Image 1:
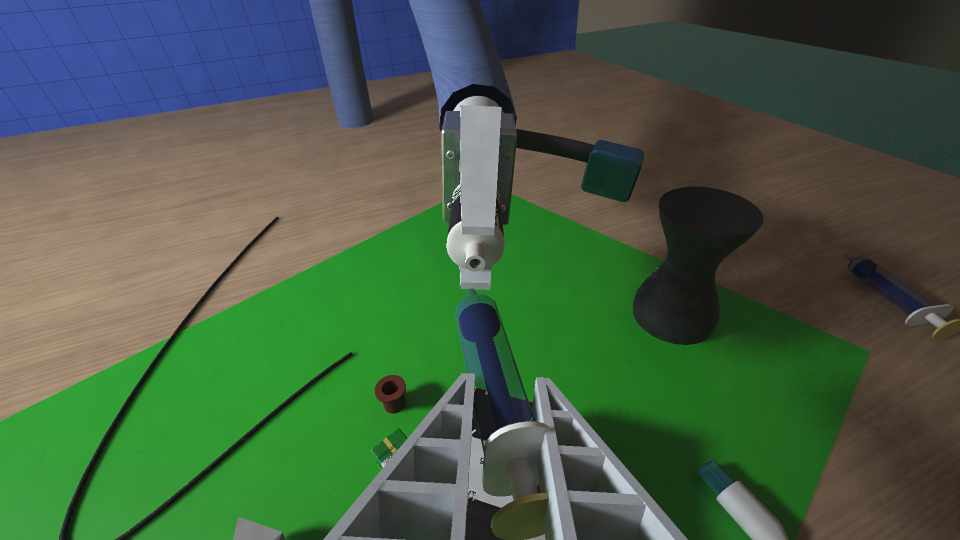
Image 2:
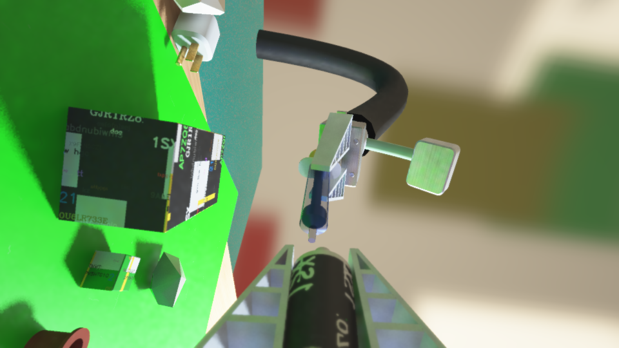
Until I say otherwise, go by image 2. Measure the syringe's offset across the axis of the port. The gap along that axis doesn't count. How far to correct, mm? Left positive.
-6.3 mm
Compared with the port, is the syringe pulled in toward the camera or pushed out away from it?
Pushed out
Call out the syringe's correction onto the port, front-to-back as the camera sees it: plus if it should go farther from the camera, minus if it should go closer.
-1.5 mm
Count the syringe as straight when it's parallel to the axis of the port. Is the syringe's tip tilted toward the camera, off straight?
No.
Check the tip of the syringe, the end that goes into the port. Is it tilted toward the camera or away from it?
Away from it
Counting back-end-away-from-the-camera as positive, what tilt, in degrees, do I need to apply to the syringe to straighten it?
10.3 degrees
